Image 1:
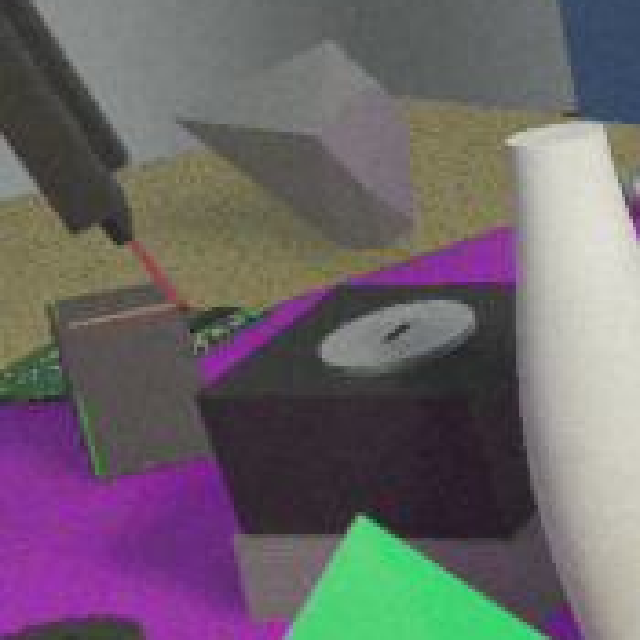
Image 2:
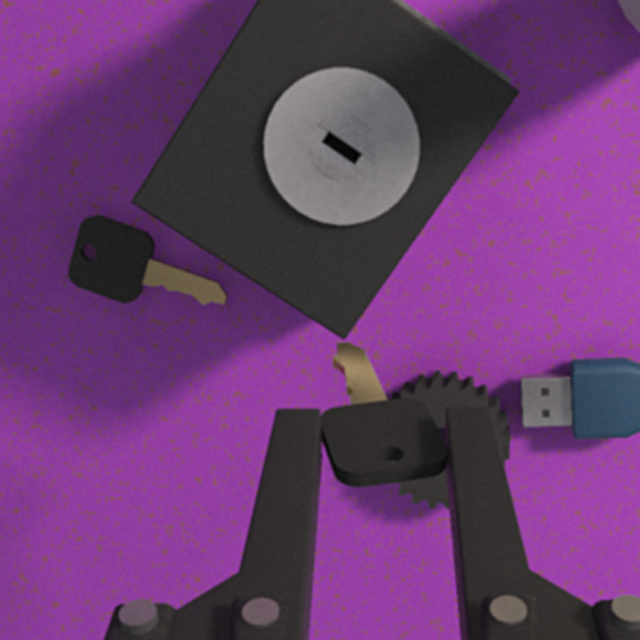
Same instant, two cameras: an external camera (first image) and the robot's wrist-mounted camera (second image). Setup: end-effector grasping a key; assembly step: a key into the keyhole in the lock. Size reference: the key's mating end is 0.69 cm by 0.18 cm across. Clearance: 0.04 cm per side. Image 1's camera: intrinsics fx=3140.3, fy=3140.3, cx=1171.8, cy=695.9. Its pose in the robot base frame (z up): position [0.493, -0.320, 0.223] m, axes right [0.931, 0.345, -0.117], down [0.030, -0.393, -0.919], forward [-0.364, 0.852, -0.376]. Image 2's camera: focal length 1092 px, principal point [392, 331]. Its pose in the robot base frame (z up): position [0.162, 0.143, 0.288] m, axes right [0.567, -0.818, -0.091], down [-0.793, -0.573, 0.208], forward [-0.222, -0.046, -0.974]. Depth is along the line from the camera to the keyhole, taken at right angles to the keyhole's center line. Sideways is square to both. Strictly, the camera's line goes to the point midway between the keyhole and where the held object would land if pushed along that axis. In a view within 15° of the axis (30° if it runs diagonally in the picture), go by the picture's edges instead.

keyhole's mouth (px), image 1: [396, 332]
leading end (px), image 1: [186, 307]
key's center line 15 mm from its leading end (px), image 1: [141, 247]
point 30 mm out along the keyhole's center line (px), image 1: [350, 184]
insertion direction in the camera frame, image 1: [0.16, 0.86, 0.49]
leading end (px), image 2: [341, 346]
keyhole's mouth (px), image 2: [341, 147]
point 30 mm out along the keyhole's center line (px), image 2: [337, 170]
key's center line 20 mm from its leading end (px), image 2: [367, 406]
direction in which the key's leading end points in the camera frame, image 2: [-0.26, -0.50, 0.83]
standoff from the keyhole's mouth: 14.8 mm
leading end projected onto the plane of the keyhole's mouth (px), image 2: [343, 324]
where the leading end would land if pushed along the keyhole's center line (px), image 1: [211, 379]

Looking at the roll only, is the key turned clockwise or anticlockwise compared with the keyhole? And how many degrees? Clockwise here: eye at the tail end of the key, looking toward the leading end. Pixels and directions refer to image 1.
34.8° anticlockwise

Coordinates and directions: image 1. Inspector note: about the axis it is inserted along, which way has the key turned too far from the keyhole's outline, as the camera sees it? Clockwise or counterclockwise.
counterclockwise

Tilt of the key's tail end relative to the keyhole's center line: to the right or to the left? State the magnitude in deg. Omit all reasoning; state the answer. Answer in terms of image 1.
15.3° left

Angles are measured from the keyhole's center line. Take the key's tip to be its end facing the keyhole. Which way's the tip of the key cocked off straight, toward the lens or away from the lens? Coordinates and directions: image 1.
Away

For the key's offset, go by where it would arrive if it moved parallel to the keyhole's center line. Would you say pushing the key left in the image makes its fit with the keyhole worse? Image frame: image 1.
Yes

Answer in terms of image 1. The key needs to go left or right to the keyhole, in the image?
Right
